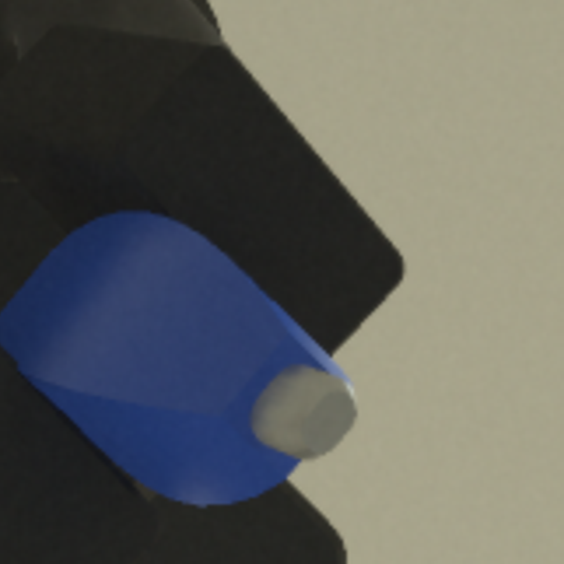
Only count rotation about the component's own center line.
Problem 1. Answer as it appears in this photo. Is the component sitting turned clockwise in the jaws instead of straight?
no
